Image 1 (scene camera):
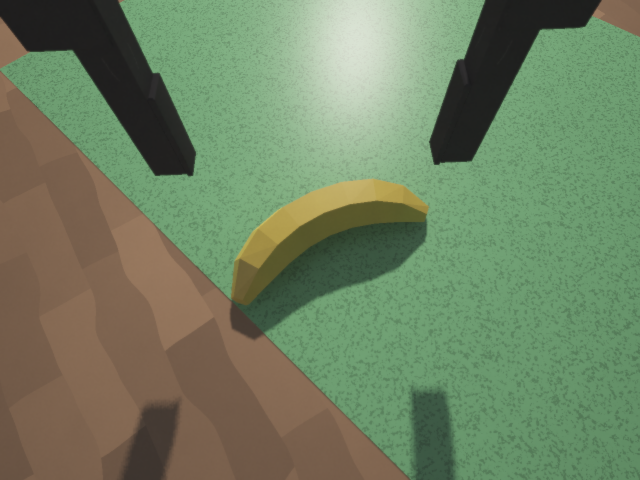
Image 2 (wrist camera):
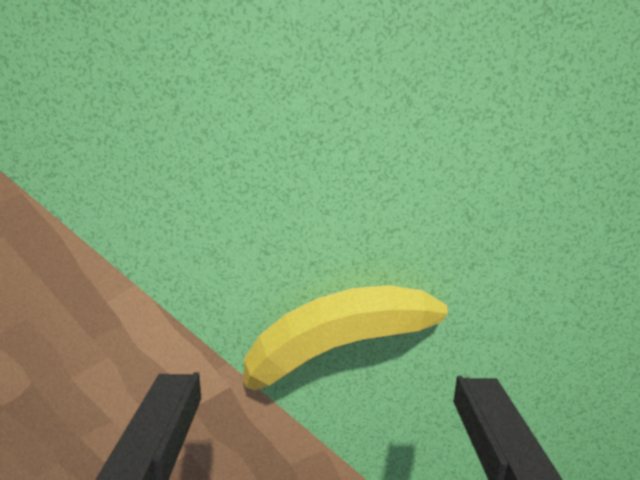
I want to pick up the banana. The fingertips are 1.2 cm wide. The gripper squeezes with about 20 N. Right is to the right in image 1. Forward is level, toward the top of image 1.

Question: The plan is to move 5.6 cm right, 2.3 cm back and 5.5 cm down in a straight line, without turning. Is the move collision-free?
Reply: No
